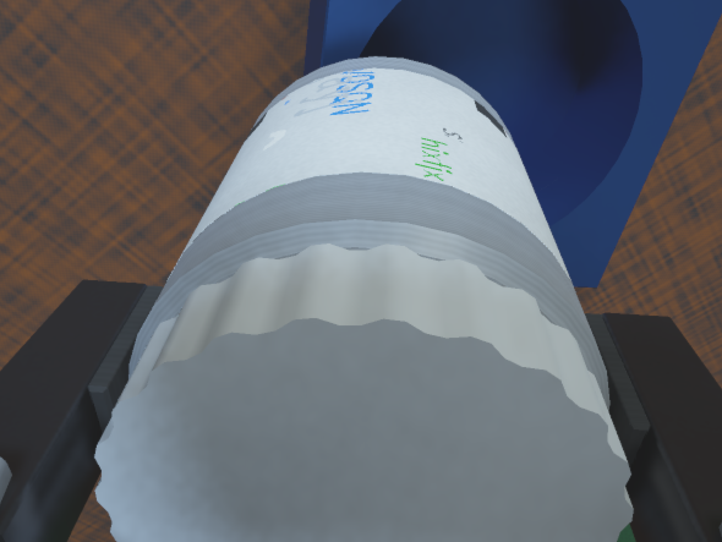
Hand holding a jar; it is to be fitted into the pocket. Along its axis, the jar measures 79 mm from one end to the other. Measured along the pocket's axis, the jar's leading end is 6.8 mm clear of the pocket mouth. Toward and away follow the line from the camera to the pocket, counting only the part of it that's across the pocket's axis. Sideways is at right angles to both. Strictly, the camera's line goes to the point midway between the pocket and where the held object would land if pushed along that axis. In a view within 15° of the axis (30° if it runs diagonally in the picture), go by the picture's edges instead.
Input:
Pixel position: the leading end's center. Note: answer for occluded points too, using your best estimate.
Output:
(377, 199)
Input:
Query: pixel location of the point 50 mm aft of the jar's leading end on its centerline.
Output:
(368, 353)
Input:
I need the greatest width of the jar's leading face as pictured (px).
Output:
262 px
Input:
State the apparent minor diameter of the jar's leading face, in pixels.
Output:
238 px
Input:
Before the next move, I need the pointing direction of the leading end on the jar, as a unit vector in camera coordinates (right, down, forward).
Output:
[0.06, -0.57, 0.82]
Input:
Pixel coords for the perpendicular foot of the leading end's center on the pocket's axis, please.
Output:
(503, 135)
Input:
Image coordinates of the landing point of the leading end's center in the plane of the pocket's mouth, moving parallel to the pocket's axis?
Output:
(373, 185)
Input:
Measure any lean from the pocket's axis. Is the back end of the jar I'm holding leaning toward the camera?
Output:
Yes.
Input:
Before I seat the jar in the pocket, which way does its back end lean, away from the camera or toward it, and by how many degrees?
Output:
Toward the camera, by 7 degrees.
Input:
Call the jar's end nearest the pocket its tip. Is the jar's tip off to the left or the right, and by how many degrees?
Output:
The right, 8°
